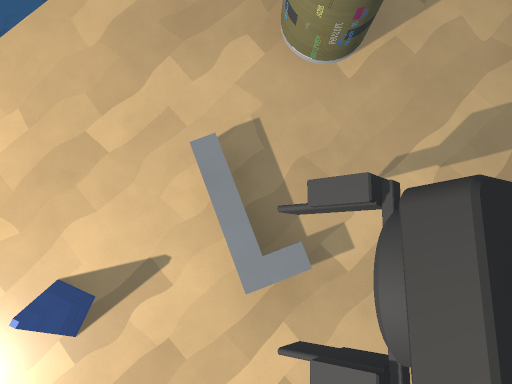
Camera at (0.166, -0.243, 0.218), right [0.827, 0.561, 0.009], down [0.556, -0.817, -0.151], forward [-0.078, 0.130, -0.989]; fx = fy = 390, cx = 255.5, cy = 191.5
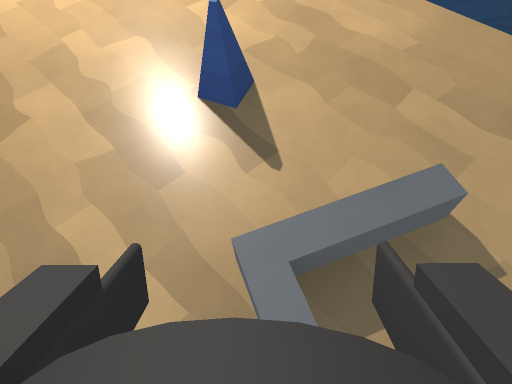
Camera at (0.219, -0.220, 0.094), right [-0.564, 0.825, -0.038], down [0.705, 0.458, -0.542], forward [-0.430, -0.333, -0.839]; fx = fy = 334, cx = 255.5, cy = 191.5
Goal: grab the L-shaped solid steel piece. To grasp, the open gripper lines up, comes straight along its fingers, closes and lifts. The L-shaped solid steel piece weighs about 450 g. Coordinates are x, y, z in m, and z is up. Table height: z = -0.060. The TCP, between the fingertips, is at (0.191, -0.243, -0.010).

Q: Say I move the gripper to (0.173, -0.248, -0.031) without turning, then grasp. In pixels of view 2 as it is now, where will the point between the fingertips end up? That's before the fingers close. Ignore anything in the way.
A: (275, 248)

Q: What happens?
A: It slips out of the fingers as they lift.

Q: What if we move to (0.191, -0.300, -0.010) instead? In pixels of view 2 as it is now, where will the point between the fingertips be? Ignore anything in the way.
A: (133, 194)

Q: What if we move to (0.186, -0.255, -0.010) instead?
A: (236, 243)
